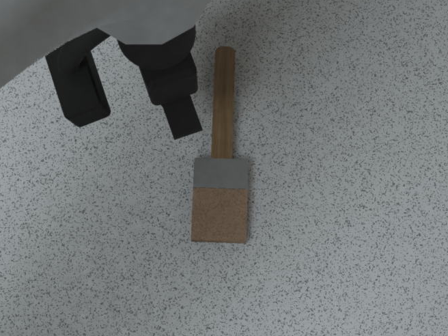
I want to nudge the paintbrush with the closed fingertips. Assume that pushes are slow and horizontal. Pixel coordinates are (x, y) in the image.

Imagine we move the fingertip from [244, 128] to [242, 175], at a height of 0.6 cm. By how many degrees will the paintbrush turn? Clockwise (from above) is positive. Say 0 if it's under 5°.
11

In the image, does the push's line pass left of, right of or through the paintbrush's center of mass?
Right of it

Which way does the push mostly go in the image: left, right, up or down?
down
